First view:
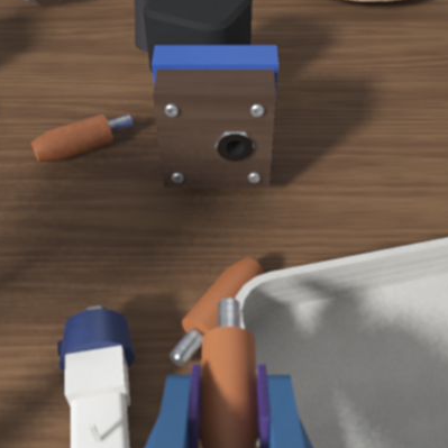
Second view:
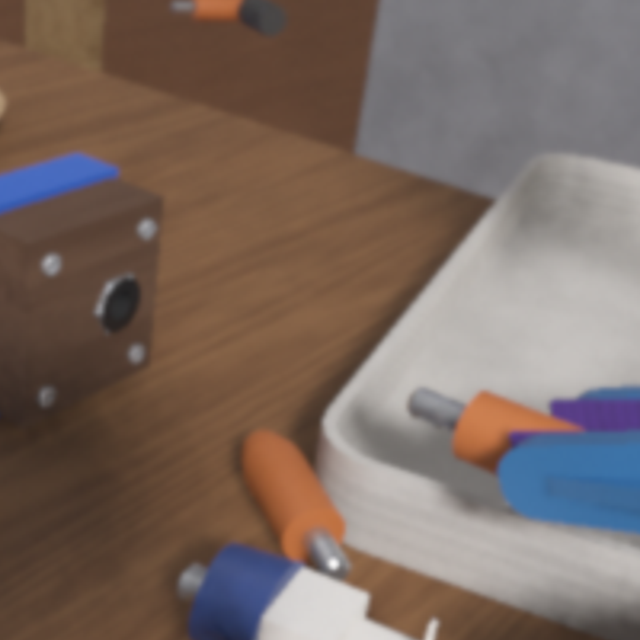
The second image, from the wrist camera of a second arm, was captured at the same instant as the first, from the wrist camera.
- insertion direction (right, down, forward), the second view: [-0.75, -0.37, 0.55]
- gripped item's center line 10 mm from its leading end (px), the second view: (466, 422)
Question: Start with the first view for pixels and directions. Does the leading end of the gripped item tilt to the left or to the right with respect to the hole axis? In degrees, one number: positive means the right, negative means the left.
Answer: 0
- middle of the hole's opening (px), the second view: (121, 305)
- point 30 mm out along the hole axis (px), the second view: (236, 359)
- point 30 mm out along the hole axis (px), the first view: (235, 213)
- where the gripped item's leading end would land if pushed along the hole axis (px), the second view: (117, 268)
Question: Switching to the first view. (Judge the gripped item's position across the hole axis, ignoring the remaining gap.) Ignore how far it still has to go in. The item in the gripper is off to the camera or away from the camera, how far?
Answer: To the camera, 8.9 mm.
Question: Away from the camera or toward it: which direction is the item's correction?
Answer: Away from the camera.
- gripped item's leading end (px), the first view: (229, 302)
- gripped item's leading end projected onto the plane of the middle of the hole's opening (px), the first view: (229, 126)
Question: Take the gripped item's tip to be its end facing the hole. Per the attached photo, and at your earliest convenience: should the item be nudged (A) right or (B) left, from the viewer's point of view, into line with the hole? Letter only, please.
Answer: A
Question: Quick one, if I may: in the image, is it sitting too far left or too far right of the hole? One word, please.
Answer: left
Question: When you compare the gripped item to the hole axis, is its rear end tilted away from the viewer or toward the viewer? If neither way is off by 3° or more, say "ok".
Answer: ok
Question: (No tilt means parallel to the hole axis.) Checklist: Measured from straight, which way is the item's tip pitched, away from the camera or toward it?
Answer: The tip is pitched 2° away from the camera.
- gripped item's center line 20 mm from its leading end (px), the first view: (229, 376)
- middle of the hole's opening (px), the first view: (235, 147)
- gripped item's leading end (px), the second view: (413, 400)
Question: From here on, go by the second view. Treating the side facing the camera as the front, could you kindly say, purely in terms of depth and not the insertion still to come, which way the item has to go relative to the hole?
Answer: Toward the back
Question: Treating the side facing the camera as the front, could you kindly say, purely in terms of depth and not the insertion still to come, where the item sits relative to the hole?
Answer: In front of it
